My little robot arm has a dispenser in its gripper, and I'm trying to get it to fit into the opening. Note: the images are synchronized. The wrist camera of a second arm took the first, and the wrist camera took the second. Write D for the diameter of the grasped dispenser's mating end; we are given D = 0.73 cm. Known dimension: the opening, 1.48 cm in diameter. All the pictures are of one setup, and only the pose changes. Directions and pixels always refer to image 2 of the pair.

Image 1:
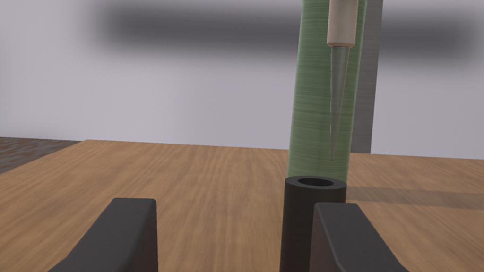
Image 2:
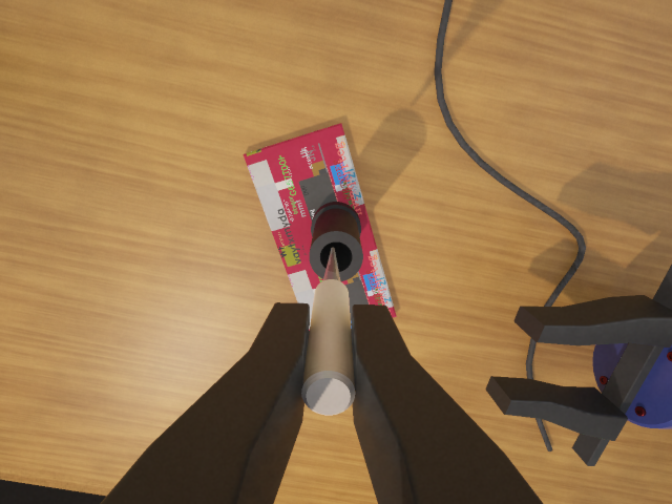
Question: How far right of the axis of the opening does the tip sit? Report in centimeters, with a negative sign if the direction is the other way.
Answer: -0.15
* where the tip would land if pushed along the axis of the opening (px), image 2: (333, 242)

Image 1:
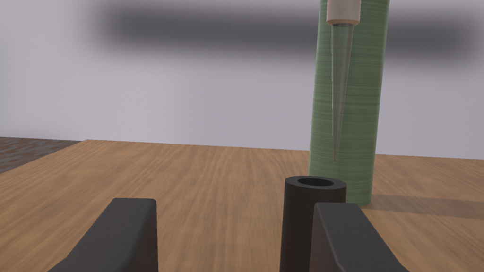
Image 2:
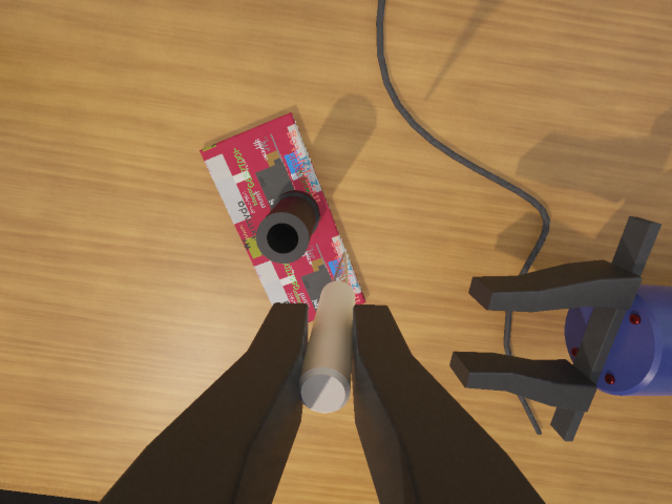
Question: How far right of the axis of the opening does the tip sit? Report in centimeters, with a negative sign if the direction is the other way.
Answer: 2.86
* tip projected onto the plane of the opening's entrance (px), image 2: (344, 244)

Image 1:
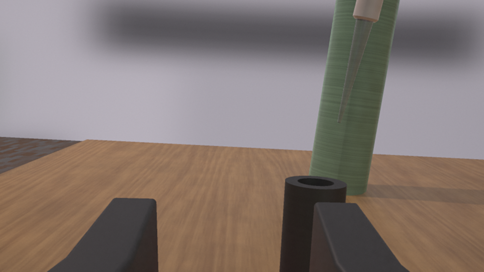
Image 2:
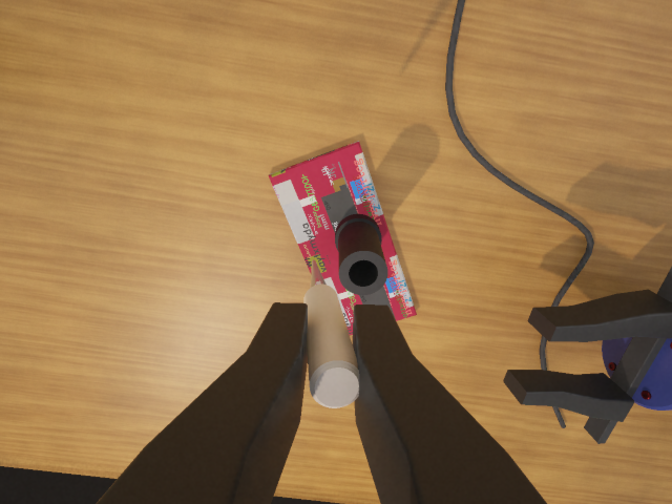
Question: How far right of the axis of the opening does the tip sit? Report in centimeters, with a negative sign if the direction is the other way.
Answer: -2.30
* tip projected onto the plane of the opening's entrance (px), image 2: (316, 242)

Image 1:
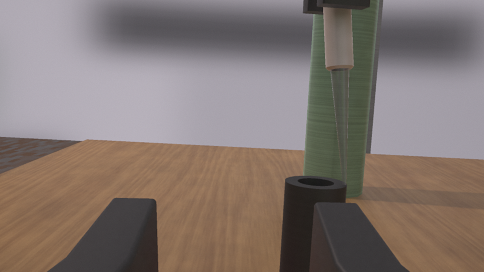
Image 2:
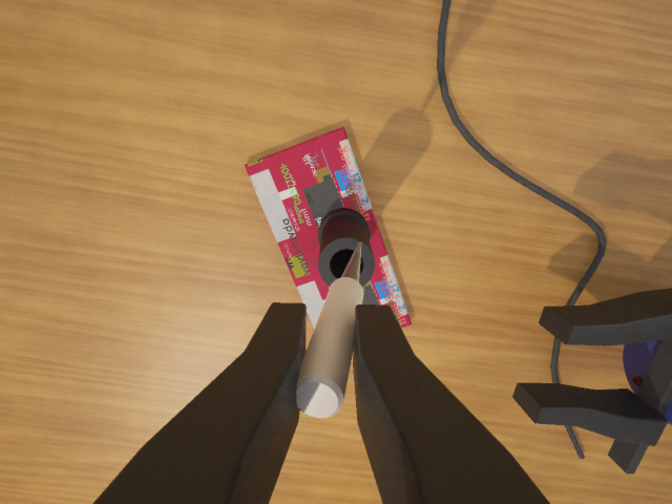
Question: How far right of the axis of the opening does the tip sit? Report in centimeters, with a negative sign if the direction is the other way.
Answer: 0.72
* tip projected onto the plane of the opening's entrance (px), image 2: (360, 243)
